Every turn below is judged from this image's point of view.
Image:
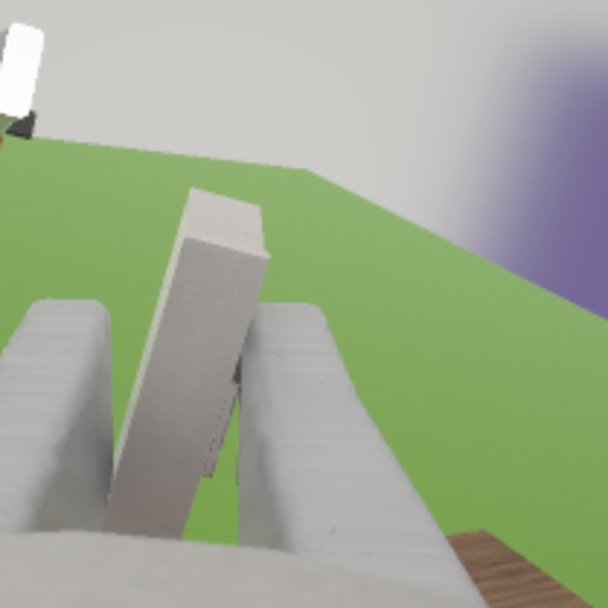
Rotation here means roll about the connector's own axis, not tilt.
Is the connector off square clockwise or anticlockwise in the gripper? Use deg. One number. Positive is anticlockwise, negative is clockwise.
-15.0
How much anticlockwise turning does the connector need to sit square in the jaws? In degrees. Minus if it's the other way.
15.0
